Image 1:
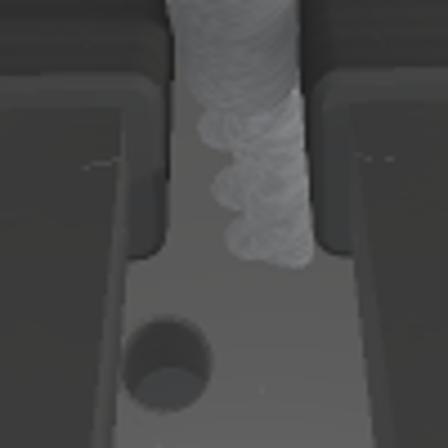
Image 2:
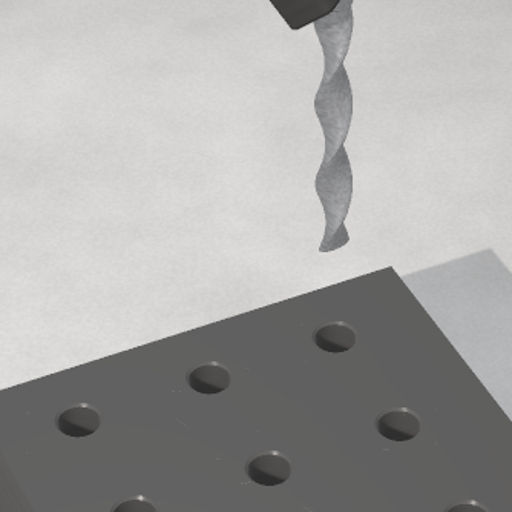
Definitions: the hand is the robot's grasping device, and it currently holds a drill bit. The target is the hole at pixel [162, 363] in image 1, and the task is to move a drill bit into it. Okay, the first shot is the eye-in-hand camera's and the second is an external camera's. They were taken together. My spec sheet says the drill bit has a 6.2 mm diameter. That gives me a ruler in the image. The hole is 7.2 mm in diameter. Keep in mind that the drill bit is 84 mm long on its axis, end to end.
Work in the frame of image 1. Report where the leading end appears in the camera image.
(270, 241)

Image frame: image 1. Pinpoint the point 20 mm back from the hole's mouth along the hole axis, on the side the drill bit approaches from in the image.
(153, 311)

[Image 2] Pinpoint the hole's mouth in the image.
(335, 336)

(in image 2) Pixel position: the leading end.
(334, 243)

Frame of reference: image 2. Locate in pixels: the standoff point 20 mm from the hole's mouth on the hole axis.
(337, 248)

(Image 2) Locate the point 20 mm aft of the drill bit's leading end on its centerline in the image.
(333, 144)

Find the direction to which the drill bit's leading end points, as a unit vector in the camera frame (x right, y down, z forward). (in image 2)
[0.01, 0.80, 0.60]

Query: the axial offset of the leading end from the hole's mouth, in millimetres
28.8

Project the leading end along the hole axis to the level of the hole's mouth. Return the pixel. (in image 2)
(331, 372)

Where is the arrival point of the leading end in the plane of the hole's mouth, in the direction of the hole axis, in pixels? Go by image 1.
(268, 324)

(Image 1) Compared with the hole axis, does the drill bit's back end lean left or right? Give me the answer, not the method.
left

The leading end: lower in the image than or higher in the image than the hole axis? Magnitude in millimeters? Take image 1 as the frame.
3.1 mm higher

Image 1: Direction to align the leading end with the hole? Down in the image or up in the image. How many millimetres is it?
3.1 mm down

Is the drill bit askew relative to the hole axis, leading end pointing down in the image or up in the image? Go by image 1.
up

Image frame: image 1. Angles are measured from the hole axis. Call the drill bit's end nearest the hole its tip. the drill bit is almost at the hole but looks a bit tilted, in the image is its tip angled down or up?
its tip is angled up.

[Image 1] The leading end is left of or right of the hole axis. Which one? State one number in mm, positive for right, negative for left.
8.6

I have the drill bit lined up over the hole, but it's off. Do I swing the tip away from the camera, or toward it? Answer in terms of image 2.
Away from the camera.

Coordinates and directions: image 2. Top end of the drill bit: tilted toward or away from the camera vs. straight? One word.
away

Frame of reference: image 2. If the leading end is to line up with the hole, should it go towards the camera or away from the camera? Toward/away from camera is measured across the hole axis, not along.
away

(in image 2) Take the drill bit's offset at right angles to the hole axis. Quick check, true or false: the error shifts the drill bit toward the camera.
True
